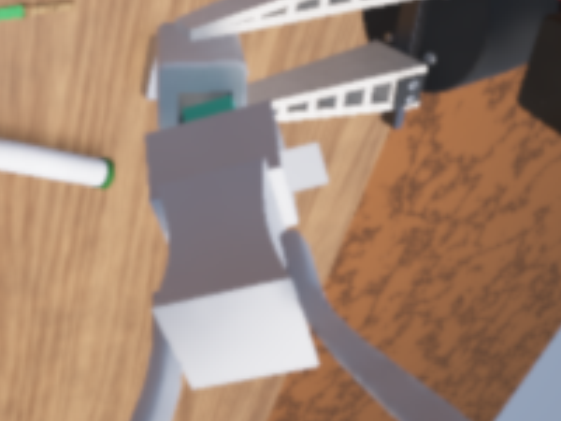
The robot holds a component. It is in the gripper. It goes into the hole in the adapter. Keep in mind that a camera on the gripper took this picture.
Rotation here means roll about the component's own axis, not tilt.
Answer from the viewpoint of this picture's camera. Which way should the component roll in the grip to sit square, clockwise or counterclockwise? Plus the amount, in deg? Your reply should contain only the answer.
15 degrees counterclockwise
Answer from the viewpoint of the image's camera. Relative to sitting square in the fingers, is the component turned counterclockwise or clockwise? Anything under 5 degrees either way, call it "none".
clockwise
